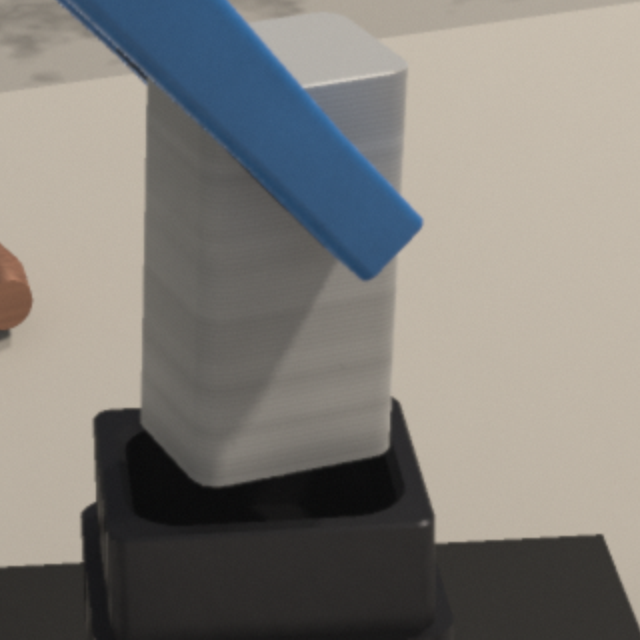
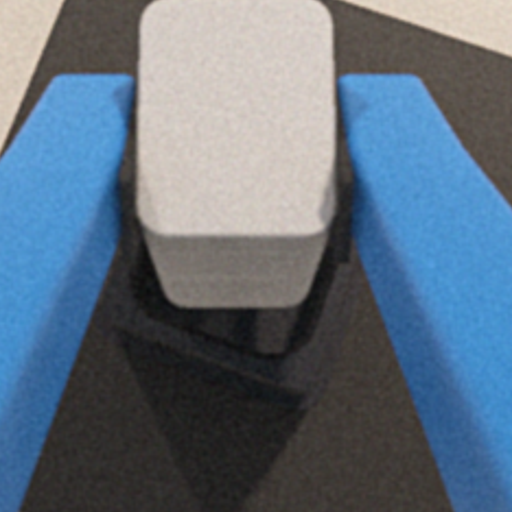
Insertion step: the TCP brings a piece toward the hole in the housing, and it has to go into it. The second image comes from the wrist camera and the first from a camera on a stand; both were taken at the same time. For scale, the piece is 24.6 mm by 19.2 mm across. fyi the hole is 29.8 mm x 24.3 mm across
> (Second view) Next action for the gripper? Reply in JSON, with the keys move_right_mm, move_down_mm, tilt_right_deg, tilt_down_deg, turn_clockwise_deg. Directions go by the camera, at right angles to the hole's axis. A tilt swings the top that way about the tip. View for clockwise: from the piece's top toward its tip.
{"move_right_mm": 1.5, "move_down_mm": 1.5, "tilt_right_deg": -1, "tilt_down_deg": 3, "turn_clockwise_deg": 20}
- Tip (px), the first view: [263, 434]
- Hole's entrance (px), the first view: [257, 463]
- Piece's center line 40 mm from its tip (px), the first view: [274, 115]
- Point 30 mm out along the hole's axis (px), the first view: [252, 227]
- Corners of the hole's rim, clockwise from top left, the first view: [121, 420], [373, 406], [402, 509], [136, 523]
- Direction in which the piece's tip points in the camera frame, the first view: [0.02, 0.93, 0.38]
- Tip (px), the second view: [236, 215]
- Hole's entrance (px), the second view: [247, 229]
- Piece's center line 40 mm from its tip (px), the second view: [236, 133]
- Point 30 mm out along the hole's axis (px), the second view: [244, 188]
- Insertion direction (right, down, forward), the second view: [0.02, 0.24, 0.97]
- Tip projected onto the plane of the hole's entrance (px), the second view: [236, 218]
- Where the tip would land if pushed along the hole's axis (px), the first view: [264, 455]
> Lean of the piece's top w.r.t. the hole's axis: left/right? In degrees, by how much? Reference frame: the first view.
Right, 3.0°
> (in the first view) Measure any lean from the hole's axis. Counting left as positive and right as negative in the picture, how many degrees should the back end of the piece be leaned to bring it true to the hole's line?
3.0°
